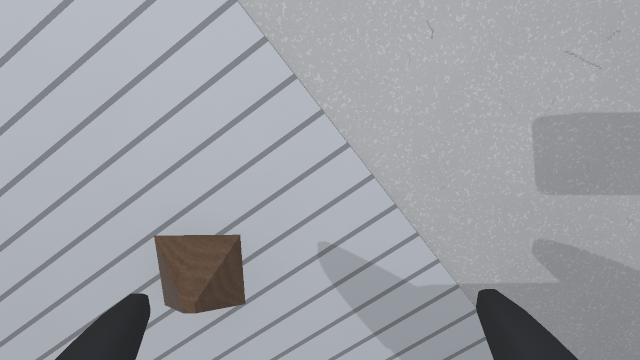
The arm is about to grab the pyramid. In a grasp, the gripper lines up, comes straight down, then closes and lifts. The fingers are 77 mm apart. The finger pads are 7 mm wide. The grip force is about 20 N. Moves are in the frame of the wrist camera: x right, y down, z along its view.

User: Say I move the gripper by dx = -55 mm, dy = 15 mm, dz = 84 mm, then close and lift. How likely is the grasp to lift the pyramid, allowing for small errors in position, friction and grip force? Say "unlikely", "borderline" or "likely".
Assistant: borderline

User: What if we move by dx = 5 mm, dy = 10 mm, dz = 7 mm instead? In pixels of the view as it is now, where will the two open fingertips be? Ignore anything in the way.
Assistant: (178, 340) and (489, 335)

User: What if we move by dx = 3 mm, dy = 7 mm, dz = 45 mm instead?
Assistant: (205, 292) and (446, 289)

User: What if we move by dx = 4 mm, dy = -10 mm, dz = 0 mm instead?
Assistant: (166, 259) and (493, 256)

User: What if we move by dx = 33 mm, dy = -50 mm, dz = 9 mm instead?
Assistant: (291, 97) and (595, 95)

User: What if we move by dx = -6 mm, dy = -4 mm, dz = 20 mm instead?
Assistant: (153, 271) and (434, 268)

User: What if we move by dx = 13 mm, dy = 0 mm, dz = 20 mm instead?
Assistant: (220, 285) and (501, 282)

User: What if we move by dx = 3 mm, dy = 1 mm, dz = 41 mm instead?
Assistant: (203, 275) and (448, 273)
